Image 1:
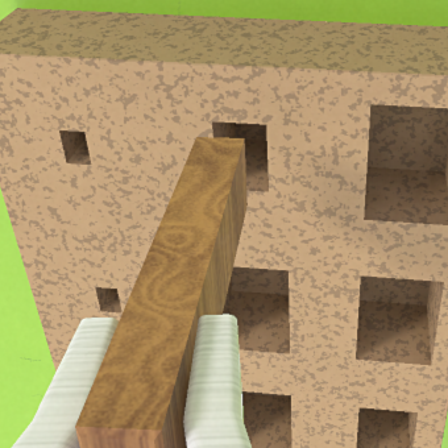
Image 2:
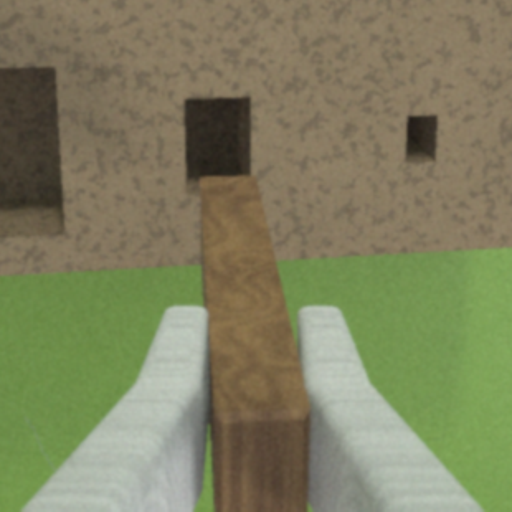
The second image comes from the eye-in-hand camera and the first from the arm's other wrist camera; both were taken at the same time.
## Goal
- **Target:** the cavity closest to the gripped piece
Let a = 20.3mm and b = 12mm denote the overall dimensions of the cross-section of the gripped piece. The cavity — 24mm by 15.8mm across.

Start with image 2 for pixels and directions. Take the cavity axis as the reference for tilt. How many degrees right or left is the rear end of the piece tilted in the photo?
4° left.

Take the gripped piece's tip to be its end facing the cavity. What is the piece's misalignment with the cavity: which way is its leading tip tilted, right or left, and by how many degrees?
Right, 4 degrees

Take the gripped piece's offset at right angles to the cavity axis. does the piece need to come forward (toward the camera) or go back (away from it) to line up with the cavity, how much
forward, 10 mm

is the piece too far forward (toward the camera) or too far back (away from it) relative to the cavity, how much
too far back, 10 mm

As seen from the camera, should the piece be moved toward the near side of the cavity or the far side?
near

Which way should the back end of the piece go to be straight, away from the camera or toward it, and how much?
Toward the camera, 3 degrees.

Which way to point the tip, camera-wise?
Away from the camera.
